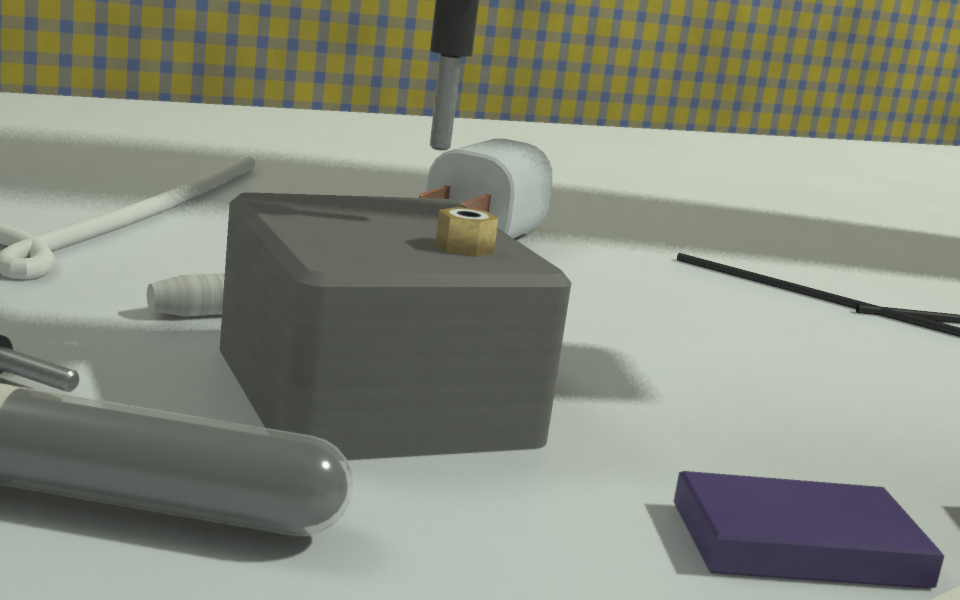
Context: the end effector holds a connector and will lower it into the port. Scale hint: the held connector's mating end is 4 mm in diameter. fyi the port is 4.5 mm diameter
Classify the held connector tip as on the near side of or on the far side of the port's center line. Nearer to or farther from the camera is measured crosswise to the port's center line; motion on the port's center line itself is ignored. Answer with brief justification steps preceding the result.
Leading end at (439, 149), port at (468, 214)
Gap along the axis ≈ 8.6 mm
Pushed straight in, it lands at (434, 193)
Its miss has a component of 16.6 px to the far side
Scale that way ≈ 1.17 px/mm
Offset = 16.6 / 1.17 = 14.2 mm
Answer: far side
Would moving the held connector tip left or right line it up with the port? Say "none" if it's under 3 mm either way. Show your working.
Leading end at (439, 149), port at (468, 214)
Gap along the axis ≈ 8.6 mm
Pushed straight in, it lands at (434, 193)
Its miss has a component of 36.6 px left
Scale that way ≈ 5.39 px/mm
Offset = 36.6 / 5.39 = 6.8 mm
Answer: right
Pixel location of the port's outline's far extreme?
(469, 211)
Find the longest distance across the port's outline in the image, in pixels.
25 px
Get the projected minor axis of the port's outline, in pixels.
6 px
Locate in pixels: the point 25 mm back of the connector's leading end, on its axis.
(455, 14)
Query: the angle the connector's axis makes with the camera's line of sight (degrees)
80°
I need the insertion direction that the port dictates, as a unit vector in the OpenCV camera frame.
[-0.13, 0.95, 0.29]
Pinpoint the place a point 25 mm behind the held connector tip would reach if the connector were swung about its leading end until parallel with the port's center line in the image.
(455, 14)
